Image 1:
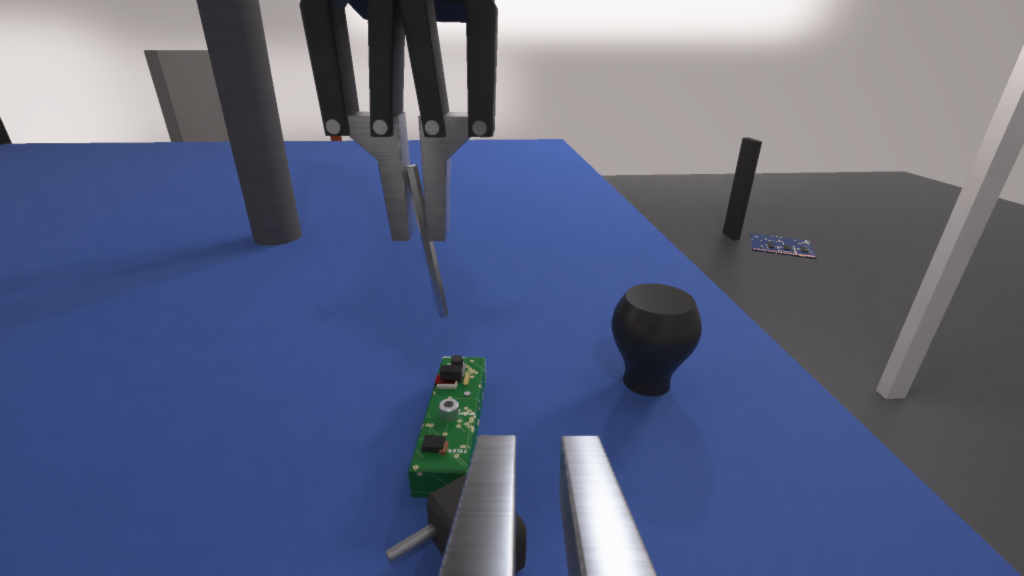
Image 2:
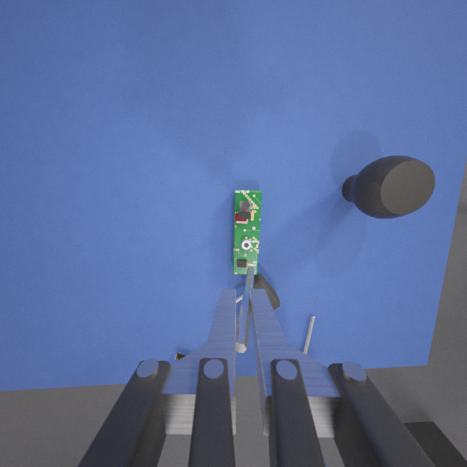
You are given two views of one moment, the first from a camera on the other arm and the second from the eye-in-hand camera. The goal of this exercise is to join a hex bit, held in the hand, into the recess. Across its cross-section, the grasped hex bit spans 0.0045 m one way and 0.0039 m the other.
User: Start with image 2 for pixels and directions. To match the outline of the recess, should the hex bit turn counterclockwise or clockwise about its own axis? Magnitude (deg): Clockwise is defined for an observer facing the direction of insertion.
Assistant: Can't tell exactly from this view: probably between 20 deg clockwise and 15 deg counterclockwise. I'd look again from closer, or from another side.
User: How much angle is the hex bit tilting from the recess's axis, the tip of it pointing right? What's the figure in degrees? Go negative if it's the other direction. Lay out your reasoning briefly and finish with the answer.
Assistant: Tip at (251, 268)
50 mm back along its center line: (243, 325)
If it were straight, that would be at (261, 327)
The difference has a component of 17.6 px left
At about 2.73 px/mm, that's 17.6 / 2.73 = 6.4 mm
Its rear end leans asin(6.4 / 50) = 7° that way, so its tip points right
Answer: 7
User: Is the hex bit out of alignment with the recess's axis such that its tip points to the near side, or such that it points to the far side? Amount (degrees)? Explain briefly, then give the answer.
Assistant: If it were straight, the hex bit would be seen about 25° from end-on
It's seen about 24° from end-on
Its rear end leans 25 - 24 = 1° to the near side, so its tip points to the far side
Answer: far side, 1 deg
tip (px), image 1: (443, 315)
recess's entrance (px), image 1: (448, 404)
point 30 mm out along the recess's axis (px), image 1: (444, 347)
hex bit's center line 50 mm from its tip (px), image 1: (417, 193)
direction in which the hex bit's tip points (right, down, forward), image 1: [0.13, 0.89, 0.43]
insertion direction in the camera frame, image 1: [-0.01, 0.90, 0.44]
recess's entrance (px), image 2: (246, 245)
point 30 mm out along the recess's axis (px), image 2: (248, 257)
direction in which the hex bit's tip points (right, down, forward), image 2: [0.15, -0.23, 0.96]
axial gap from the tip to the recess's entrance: 46.2 mm
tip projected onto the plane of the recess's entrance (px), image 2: (246, 246)
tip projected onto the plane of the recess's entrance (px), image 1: (449, 406)
